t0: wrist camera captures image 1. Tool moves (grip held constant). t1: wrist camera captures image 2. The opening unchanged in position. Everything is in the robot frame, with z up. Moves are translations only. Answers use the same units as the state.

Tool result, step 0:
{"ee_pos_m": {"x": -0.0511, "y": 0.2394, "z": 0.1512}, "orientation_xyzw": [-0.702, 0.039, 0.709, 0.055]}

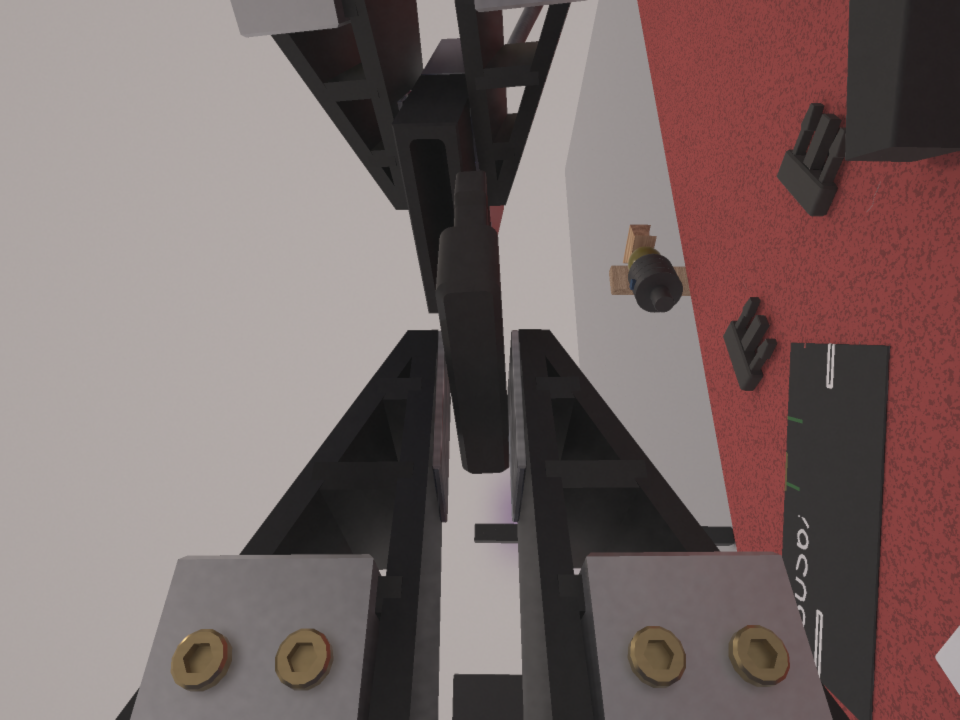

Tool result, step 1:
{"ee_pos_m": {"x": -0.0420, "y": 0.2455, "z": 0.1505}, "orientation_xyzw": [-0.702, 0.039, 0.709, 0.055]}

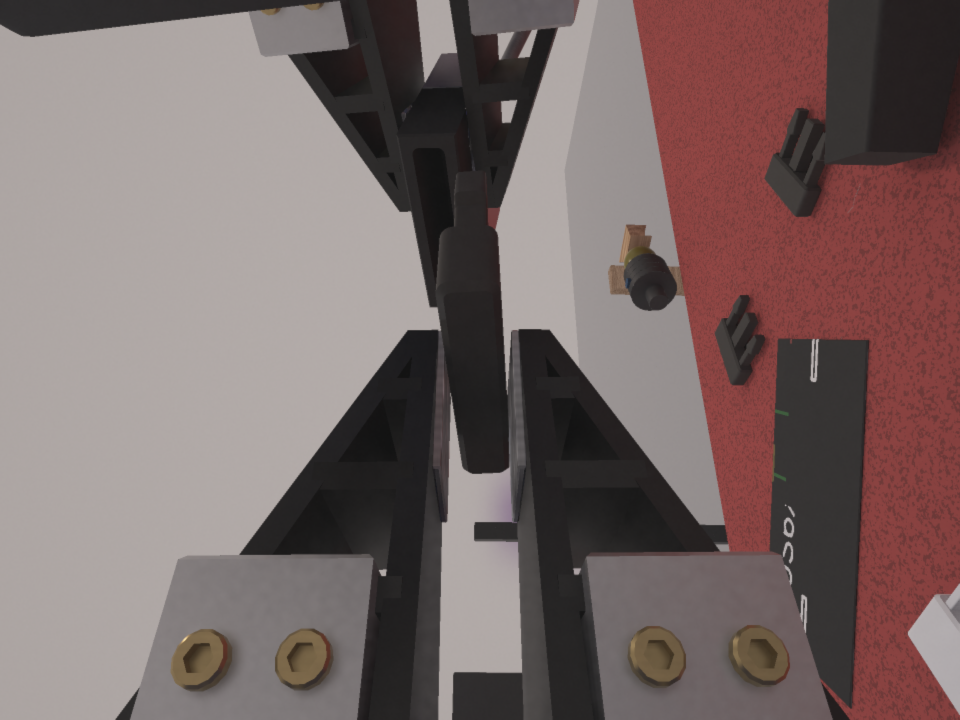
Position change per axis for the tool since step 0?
{"x": 0.0091, "y": 0.0061, "z": -0.0007}
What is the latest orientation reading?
[-0.702, 0.039, 0.709, 0.055]
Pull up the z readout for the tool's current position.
0.1505
